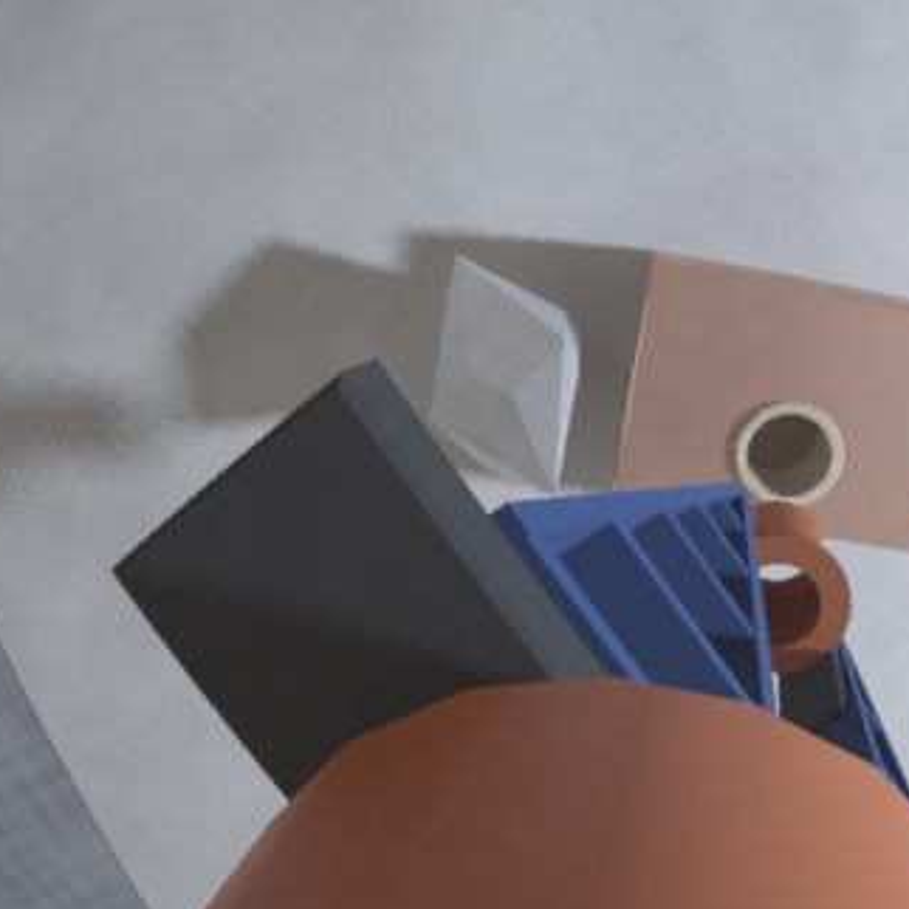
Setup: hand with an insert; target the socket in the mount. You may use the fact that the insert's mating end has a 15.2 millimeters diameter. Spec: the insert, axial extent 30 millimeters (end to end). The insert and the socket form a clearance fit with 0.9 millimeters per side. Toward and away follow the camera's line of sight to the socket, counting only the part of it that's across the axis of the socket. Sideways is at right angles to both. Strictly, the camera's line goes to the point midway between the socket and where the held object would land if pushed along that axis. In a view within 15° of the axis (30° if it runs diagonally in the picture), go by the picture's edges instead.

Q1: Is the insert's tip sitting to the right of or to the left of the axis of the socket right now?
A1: left

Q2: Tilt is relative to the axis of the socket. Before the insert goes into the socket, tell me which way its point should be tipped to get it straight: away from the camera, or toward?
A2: Toward

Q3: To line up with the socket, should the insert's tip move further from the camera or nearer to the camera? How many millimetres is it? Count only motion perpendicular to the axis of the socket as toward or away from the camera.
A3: 2 mm nearer

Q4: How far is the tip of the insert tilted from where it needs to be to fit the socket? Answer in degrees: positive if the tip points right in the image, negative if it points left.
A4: +4°

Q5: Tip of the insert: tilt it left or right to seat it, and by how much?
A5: Left by 4°
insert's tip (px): (776, 545)
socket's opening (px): (789, 455)
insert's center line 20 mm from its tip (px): (777, 582)
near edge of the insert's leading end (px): (759, 503)
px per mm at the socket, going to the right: 5.1
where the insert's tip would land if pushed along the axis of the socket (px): (755, 480)
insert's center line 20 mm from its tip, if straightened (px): (790, 588)
